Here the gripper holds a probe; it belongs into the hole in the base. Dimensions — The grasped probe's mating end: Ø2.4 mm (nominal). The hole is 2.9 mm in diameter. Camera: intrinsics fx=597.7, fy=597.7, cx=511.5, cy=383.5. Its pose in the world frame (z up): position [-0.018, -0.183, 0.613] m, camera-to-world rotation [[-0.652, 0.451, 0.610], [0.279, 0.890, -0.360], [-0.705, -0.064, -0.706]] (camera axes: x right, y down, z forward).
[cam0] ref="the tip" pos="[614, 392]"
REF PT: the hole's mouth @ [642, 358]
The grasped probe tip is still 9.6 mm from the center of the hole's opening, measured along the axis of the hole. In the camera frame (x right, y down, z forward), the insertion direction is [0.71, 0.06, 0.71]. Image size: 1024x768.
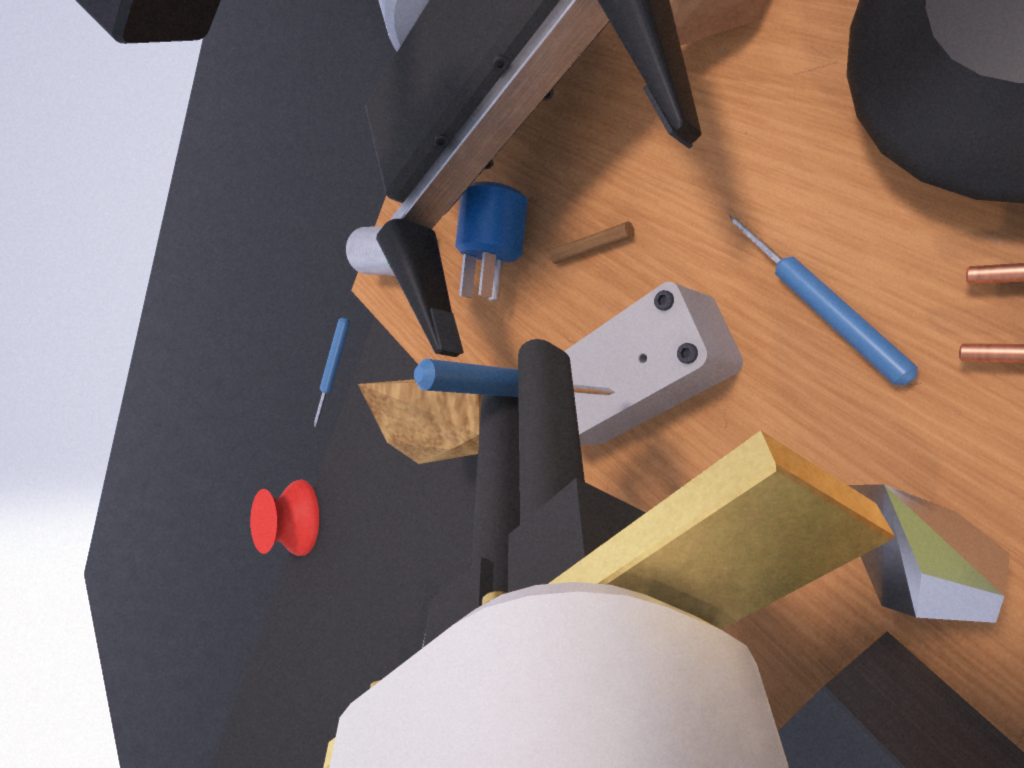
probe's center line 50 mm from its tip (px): [498, 381]
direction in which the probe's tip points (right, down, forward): [0.71, 0.06, 0.71]
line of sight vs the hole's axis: 33°
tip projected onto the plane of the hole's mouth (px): [632, 393]
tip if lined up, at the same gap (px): [625, 355]

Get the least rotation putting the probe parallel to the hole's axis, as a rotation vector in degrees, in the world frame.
[0, 0, 0]

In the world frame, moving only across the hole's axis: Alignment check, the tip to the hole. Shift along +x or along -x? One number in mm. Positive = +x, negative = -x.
-8.2

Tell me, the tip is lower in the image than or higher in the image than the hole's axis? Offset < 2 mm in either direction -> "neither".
lower

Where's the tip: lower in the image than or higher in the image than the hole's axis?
lower

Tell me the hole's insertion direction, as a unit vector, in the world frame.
[0.00, 0.00, -1.00]

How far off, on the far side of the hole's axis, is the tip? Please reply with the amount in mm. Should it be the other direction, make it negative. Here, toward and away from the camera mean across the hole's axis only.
2.0

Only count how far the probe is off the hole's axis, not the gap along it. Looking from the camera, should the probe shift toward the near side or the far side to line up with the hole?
Near side

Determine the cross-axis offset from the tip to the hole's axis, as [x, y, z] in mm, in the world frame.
[-8.2, -8.6, 0.0]
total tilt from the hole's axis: 0°
